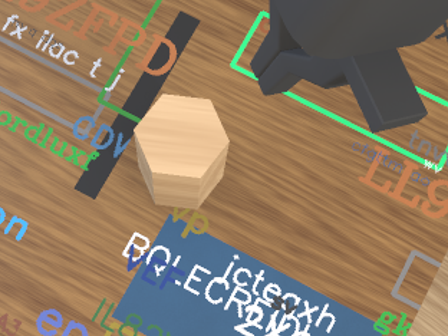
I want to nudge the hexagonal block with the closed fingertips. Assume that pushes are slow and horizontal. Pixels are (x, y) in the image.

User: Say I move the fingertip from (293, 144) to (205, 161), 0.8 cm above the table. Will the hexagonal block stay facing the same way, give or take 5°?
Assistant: Yes.
